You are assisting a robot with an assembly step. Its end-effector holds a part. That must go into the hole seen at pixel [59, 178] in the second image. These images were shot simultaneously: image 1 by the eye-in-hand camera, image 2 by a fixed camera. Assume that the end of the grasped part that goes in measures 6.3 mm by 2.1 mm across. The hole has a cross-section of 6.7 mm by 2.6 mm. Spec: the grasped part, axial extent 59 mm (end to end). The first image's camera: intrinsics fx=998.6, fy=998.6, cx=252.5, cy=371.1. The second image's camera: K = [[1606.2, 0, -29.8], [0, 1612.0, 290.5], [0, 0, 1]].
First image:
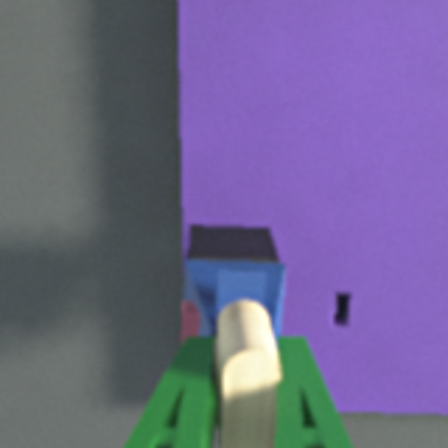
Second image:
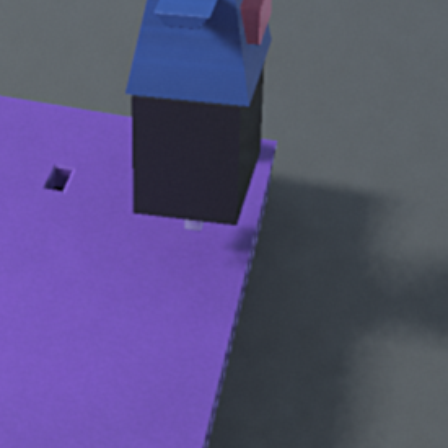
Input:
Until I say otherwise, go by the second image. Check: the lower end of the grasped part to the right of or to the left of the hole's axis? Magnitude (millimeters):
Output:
right, 19.7 mm
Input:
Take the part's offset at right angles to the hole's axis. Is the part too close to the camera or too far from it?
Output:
Too close
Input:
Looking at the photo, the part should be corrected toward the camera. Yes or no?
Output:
No
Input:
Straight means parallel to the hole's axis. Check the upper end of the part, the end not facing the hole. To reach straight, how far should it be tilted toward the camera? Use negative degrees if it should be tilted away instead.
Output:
-4.2°
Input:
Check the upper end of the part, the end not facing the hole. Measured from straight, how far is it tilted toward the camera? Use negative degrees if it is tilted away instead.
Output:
4.2°
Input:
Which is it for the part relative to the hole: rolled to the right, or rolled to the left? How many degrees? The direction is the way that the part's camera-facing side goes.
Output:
left, 2.5°
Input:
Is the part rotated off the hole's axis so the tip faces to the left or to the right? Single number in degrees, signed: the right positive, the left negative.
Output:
6.1
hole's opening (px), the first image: (341, 310)
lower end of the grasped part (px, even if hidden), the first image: (225, 264)
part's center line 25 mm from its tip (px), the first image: (233, 317)
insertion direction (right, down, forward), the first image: [0.02, -0.50, 0.87]
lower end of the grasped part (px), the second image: (197, 217)
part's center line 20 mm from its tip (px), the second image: (199, 89)
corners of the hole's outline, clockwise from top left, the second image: (55, 165), (73, 168), (63, 190), (45, 187)
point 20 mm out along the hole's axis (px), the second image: (69, 51)
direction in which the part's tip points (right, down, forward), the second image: [0.07, 0.79, 0.61]
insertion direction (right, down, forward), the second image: [-0.04, 0.83, 0.56]
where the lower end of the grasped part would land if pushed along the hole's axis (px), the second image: (194, 239)
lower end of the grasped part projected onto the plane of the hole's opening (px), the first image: (226, 257)
